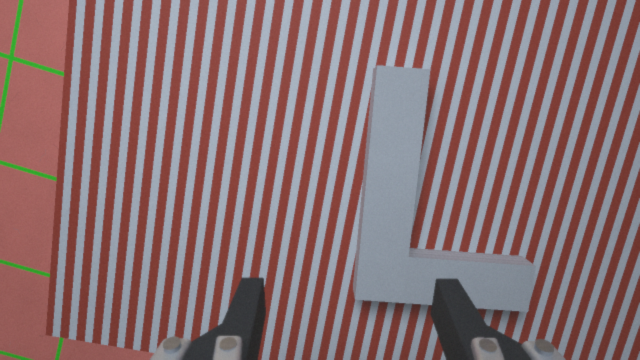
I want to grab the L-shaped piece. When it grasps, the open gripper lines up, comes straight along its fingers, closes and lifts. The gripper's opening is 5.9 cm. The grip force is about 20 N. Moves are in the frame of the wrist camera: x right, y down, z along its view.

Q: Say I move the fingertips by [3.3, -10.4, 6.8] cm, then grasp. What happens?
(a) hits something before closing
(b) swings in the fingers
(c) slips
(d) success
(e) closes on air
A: d
